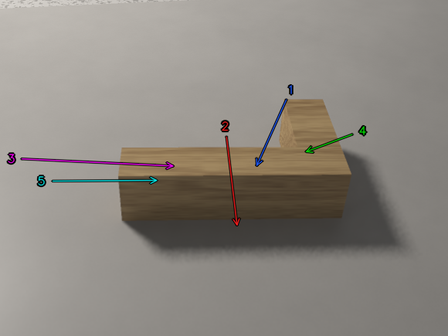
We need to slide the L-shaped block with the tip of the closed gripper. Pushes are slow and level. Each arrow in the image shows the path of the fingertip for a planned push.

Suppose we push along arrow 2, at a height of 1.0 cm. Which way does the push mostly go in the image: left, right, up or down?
down

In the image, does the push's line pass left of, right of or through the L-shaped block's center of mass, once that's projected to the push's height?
Left of it

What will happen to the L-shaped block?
It slides, and turns counterclockwise by about 30° (seen from above).
